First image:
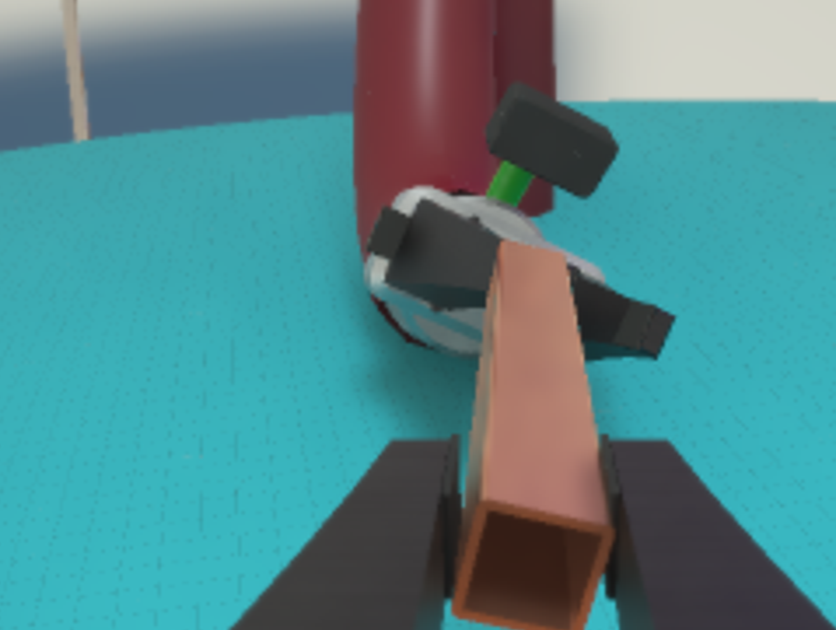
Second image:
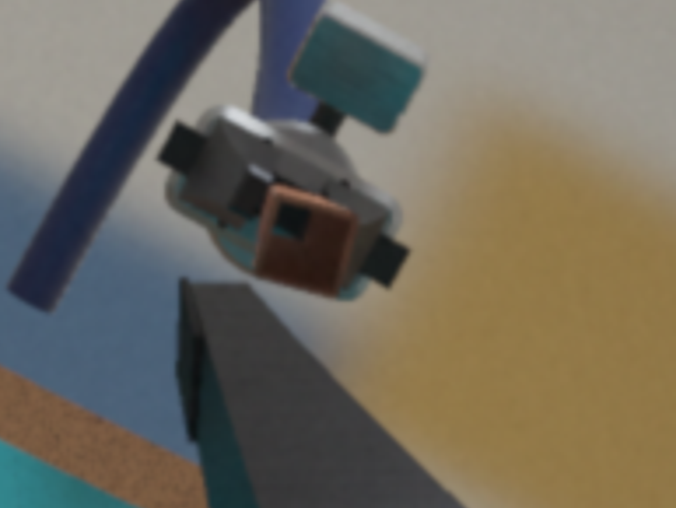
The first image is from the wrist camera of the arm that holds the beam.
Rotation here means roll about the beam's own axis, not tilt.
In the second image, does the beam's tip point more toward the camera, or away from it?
toward
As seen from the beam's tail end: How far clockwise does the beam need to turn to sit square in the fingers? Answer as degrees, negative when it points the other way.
-14
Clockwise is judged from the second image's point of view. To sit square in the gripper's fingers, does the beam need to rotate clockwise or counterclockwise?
clockwise
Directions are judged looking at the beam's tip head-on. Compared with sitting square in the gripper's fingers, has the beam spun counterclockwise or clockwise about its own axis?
counterclockwise
